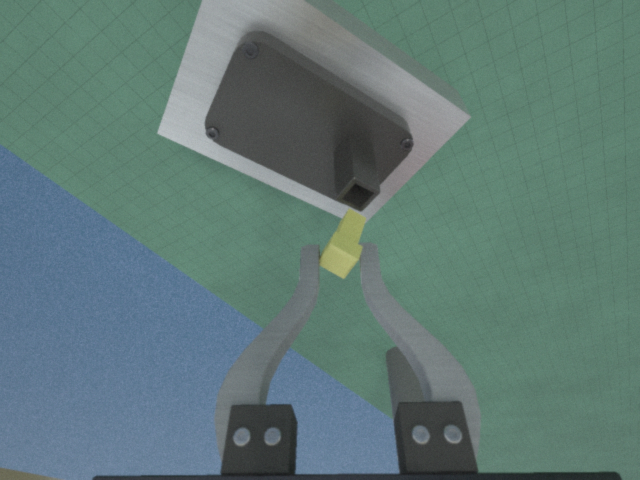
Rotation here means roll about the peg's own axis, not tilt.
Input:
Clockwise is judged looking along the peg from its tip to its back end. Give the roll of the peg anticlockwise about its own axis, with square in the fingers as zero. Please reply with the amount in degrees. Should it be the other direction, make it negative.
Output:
29
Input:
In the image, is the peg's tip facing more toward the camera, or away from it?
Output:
Away
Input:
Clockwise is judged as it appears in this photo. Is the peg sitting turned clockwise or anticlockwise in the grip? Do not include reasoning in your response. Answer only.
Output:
Clockwise
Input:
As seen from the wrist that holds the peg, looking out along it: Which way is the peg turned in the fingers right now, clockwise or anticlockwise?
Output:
Clockwise
